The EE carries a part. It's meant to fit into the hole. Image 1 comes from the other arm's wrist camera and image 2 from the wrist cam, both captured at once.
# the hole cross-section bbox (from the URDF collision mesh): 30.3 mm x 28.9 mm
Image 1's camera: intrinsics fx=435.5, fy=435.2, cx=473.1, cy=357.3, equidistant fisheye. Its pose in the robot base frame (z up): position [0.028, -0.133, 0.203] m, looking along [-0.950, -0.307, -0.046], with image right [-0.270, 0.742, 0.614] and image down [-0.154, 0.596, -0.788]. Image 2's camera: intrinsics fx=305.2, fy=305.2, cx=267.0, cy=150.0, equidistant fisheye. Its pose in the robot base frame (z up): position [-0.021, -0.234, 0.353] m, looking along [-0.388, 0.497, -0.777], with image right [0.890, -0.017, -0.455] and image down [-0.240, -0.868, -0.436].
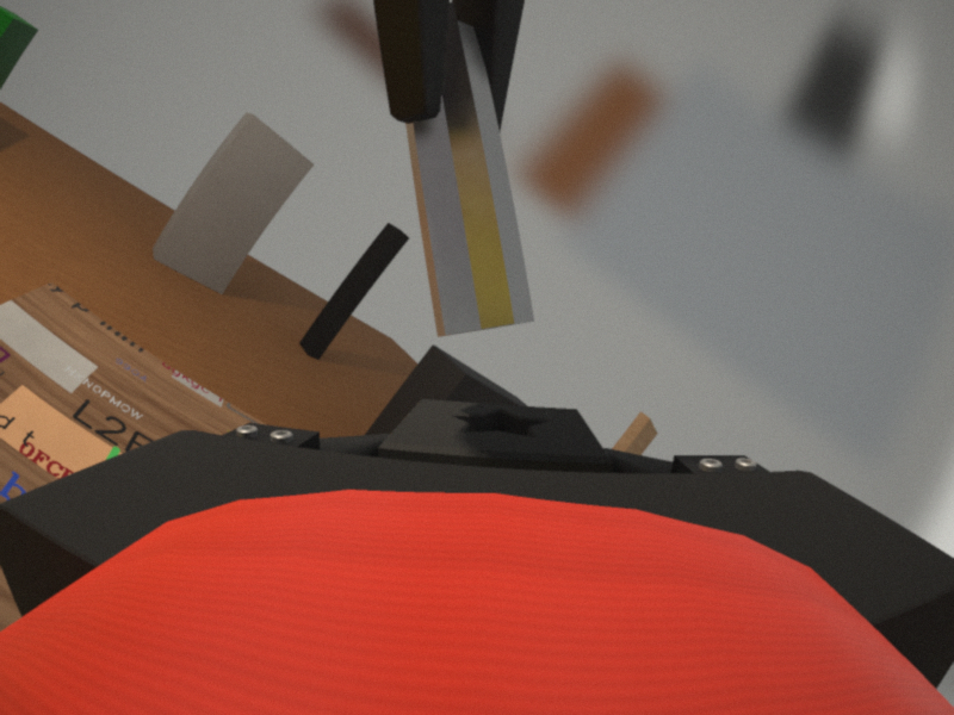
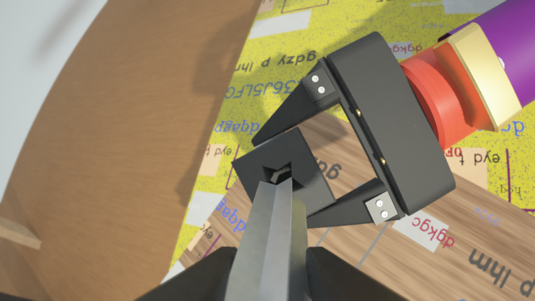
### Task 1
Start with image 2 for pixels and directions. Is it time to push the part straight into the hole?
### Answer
Not yet. Tilt the part's tail end 3° to the left and 13° toward the top of the picture, pivoting on its leading end. Roll it 2° anticlockwise, as seen from its tail end. Shift the part 2.0 mm to the left and 5.4 mm toward the top of the picture. Then slide it straight in.
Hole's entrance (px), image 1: [498, 421]
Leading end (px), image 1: [484, 329]
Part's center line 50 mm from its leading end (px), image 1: [456, 163]
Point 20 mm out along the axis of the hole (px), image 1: [503, 352]
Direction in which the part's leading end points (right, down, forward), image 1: [0.16, 0.99, 0.05]
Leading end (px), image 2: [278, 199]
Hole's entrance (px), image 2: [279, 183]
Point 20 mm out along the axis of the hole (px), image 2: [276, 187]
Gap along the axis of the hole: 26.2 mm
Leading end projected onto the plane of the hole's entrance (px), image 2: [282, 191]
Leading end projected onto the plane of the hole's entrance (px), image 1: [478, 419]
